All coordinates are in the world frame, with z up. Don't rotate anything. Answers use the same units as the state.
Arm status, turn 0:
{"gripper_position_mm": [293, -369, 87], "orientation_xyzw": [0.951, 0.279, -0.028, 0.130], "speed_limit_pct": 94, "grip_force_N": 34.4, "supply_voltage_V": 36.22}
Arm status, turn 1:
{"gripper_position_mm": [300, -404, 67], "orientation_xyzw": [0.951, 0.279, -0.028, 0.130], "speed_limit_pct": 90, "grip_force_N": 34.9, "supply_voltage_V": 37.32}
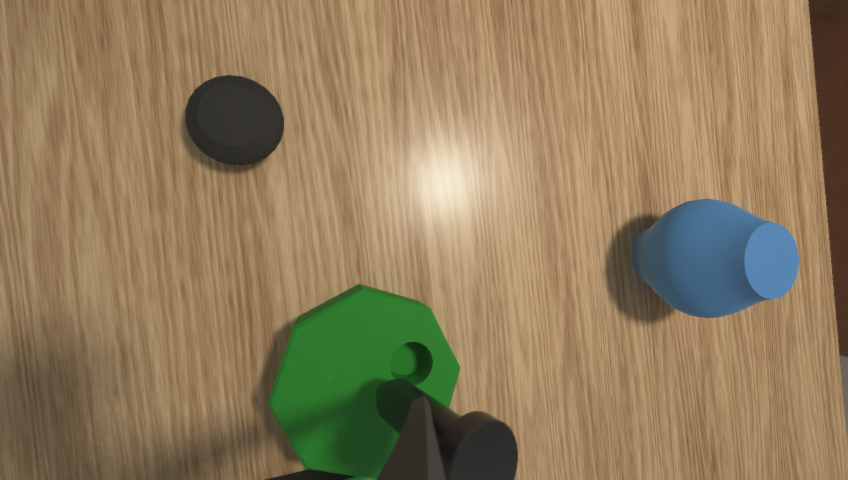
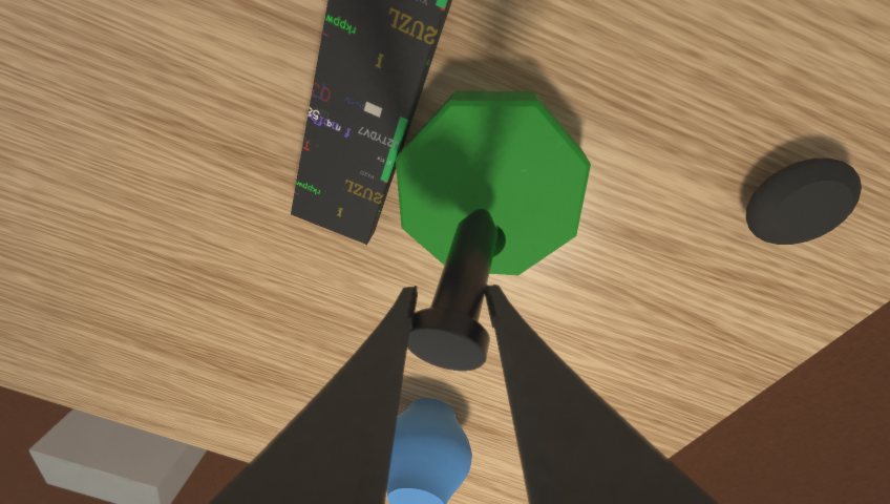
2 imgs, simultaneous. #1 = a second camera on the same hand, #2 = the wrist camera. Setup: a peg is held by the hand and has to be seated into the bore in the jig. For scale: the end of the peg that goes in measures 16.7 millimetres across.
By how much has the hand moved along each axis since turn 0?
[7, -35, -20]
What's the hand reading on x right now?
300
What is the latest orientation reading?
[0.951, 0.279, -0.028, 0.130]
